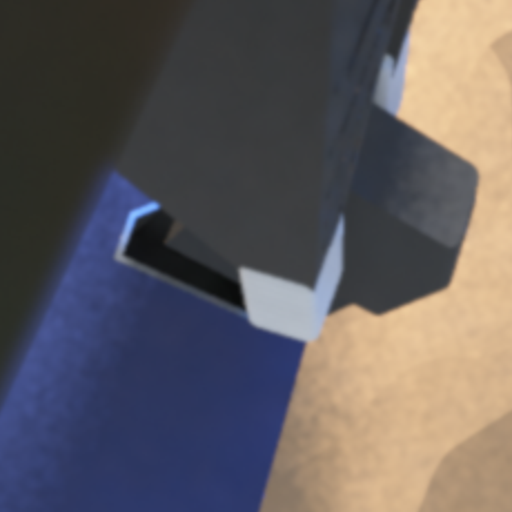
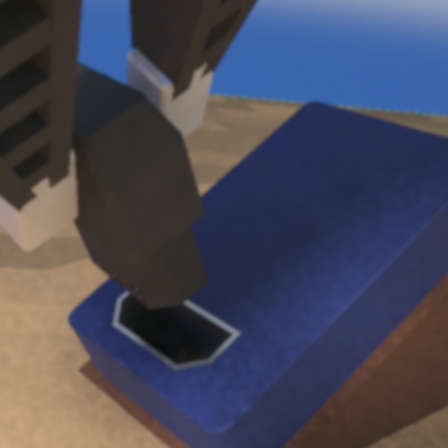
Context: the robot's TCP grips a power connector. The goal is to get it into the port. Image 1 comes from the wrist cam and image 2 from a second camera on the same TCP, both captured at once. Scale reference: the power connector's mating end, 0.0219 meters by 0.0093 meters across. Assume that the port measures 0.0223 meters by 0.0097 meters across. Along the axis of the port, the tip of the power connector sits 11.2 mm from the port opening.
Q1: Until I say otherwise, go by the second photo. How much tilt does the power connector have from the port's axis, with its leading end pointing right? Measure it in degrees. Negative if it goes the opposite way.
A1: -3

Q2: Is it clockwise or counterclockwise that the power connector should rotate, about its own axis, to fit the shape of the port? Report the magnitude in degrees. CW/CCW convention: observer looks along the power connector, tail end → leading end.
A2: Counterclockwise, 4°

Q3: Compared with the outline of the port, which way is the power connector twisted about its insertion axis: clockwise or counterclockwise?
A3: It's twisted clockwise.

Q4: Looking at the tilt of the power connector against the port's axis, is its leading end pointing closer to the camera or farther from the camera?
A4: Farther

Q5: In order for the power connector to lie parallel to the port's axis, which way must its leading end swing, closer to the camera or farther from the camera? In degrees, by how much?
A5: Closer, 2°

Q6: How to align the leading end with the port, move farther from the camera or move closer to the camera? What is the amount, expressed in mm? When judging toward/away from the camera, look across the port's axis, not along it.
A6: Closer, 3 mm
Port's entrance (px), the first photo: (206, 258)
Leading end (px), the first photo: (254, 253)
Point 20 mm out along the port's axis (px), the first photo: (272, 215)
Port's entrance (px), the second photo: (166, 323)
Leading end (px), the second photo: (142, 268)
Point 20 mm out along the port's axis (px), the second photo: (126, 241)
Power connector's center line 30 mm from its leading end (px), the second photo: (82, 119)
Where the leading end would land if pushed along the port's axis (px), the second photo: (163, 312)
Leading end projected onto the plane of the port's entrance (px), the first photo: (218, 274)

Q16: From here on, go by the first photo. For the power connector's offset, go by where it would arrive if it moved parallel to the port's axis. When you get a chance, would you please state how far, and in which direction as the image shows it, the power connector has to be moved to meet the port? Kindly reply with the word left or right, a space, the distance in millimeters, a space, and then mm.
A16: left 2 mm

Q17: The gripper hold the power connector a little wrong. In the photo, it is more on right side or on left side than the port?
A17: Right side
